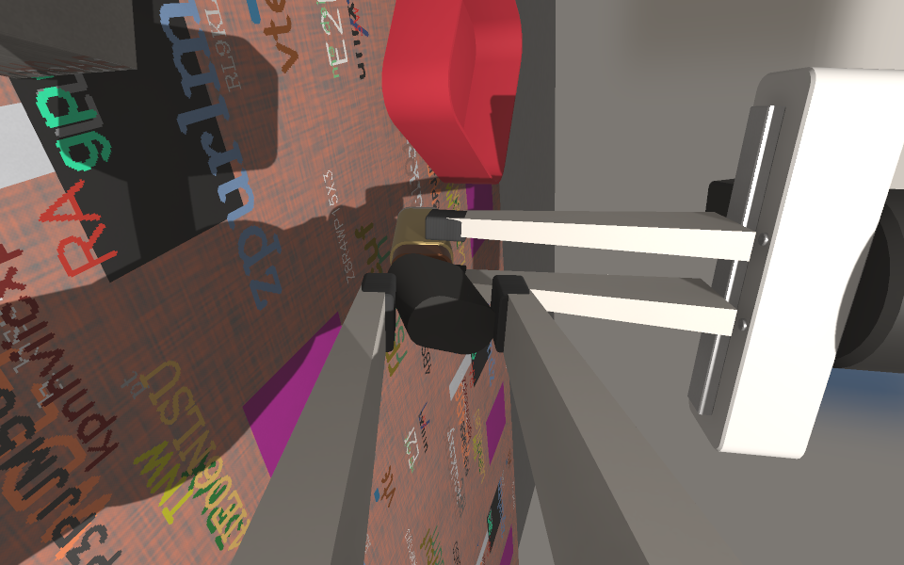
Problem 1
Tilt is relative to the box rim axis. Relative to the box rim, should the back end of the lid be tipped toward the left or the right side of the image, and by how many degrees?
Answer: Toward the left side, 15 degrees
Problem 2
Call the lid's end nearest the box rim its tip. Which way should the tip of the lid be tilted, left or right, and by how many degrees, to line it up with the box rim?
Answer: Right, 15 degrees
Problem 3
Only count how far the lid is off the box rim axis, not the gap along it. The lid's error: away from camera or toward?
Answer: Toward the camera.
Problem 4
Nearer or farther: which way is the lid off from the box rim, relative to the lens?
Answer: Nearer
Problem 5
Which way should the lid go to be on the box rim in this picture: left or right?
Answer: left
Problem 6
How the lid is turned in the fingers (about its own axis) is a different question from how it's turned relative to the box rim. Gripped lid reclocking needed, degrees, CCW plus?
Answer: +22°
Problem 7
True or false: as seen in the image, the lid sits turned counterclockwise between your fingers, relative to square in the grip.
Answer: False
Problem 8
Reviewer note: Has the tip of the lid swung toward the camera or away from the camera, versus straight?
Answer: The tip has swung 10° toward the camera.
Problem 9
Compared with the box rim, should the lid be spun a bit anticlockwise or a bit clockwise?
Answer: anticlockwise
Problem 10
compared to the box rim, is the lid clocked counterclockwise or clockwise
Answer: clockwise
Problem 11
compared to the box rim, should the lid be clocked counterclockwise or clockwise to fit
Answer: counterclockwise
